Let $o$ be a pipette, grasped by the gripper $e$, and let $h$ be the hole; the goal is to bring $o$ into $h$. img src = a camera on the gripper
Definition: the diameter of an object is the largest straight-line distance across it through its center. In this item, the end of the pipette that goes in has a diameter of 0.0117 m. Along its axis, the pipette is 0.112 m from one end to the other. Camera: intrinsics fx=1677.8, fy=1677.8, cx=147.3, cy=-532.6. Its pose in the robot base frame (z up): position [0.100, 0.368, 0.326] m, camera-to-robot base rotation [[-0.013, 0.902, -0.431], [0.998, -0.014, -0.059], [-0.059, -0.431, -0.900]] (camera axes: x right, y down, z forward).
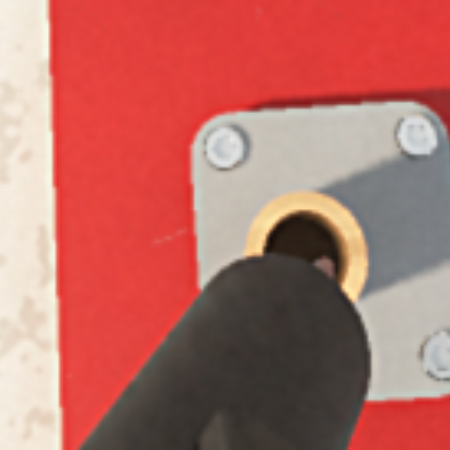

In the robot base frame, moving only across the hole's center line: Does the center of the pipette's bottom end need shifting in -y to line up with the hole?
Yes

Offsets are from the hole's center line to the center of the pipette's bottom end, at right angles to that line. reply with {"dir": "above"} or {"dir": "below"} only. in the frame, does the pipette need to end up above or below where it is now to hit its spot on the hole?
{"dir": "above"}

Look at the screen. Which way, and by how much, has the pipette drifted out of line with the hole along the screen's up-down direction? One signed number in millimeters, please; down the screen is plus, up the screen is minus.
+1 mm

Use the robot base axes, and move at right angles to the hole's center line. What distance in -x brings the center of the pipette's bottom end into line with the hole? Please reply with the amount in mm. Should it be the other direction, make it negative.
1

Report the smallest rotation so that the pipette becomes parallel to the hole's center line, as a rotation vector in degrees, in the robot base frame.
[-11, -14, 0]

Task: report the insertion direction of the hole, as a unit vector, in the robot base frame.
[0.00, 0.00, -1.00]

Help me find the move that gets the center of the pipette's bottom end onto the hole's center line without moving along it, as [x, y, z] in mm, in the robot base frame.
[-1.4, -1.7, 0.0]

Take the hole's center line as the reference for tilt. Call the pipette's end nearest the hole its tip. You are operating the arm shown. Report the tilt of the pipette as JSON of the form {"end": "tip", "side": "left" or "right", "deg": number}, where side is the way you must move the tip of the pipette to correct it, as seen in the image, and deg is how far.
{"end": "tip", "side": "left", "deg": 11}

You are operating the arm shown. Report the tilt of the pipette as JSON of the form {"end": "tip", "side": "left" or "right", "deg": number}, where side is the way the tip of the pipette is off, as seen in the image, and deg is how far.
{"end": "tip", "side": "right", "deg": 11}

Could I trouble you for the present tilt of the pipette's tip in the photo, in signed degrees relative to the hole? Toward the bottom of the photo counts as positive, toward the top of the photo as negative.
-14°

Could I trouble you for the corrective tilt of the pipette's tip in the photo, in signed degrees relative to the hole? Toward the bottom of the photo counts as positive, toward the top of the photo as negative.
+14°

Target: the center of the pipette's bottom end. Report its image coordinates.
x=324, y=268

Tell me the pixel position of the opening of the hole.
x=306, y=257

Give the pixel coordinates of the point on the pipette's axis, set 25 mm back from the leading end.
x=292, y=325

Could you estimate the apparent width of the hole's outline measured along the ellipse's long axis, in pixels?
96

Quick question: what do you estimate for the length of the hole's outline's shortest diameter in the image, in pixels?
86

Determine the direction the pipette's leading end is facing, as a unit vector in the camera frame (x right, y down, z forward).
[0.24, 0.19, 0.95]

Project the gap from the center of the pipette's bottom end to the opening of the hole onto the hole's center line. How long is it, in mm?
Unclear when looking along the axis: about 10 to 37 mm. A side view would settle it.

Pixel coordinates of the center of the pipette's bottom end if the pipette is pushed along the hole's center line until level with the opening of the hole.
x=318, y=268

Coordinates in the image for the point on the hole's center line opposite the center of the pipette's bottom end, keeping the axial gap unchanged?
x=311, y=255
